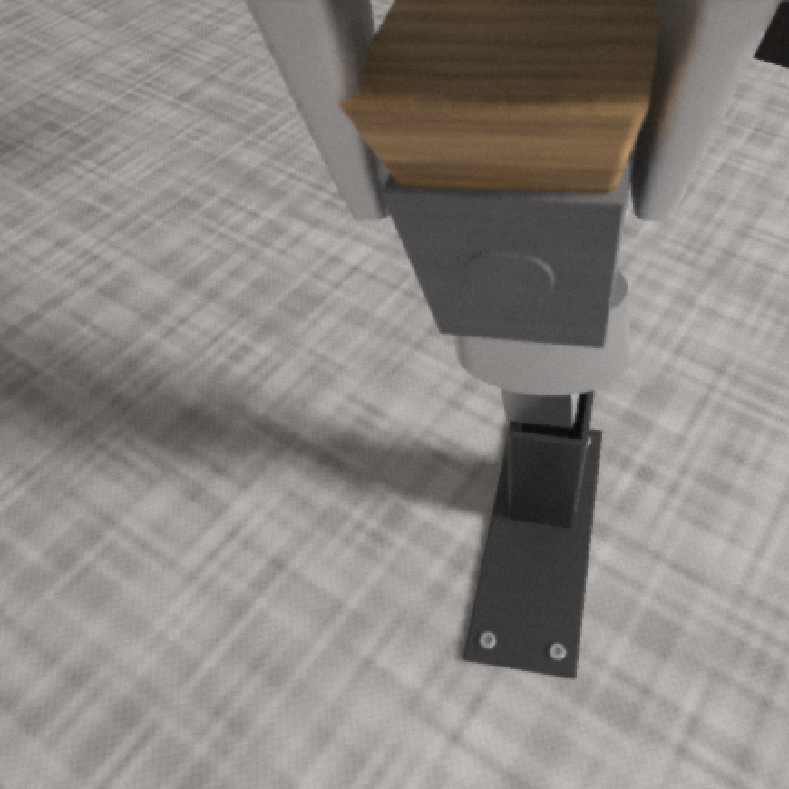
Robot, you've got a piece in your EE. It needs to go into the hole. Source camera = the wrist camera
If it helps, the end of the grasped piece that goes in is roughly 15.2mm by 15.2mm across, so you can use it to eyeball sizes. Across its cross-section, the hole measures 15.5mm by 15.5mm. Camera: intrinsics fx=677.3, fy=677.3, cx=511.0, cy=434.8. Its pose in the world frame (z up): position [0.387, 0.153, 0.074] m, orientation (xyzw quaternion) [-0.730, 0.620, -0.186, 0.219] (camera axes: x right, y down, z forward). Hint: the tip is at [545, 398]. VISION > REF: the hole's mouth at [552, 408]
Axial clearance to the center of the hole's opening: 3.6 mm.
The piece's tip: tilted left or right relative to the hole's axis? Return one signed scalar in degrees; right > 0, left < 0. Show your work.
Tip at [545, 398]
50 mm back along its center line: [529, 225]
If it were straight, that would be at [556, 223]
The difference has a component of 27.2 px left
At about 5.87 px/mm, that's 27.2 / 5.87 = 4.6 mm
Its top leans asin(4.6 / 50) = 5° that way, so its tip points right
Final answer: 5
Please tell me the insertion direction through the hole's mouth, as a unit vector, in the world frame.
[0.00, 0.00, -1.00]
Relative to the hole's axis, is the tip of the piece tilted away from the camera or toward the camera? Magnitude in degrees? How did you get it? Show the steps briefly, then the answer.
Tip at [545, 398]
50 mm back along its center line: [529, 225]
If it were straight, that would be at [556, 223]
The difference has a component of 2.5 px toward the camera
At about 3.9 px/mm, that's 2.5 / 3.9 = 0.6 mm
Its top leans asin(0.6 / 50) = 1° that way, so its tip points away from the camera
Final answer: 1° away
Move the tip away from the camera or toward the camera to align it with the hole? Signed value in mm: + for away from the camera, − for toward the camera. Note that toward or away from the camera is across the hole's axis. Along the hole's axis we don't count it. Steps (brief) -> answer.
Tip at [545, 398], hole at [552, 408]
Gap along the axis ≈ 3.6 mm
Pushed straight in, it lands at [544, 407]
Its miss has a component of 0.5 px away from the camera
Scale that way ≈ 3.44 px/mm
Offset = 0.5 / 3.44 = 0.1 mm
Final answer: -0.1
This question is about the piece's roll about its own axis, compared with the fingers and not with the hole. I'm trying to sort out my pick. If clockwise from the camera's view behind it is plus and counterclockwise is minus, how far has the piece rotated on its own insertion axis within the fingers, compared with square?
11°
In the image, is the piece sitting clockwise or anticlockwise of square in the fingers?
clockwise
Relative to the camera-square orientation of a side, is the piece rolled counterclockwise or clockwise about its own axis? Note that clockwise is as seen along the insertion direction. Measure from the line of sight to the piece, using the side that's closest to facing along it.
Clockwise
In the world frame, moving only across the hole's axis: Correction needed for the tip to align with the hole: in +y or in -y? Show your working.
Move right ≈ 1.9 mm, along [0.07, -1.00, 0.00]
Move away from the camera ≈ -0.2 mm, along [1.00, 0.07, 0.00]
y: 1.9 × -1.0 + -0.2 × 0.07 = -1.9 mm
Final answer: -y
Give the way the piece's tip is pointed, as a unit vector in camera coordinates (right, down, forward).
[0.09, 0.54, 0.83]
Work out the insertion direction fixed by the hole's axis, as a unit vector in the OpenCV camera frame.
[0.00, 0.55, 0.83]
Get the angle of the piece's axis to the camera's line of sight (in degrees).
36
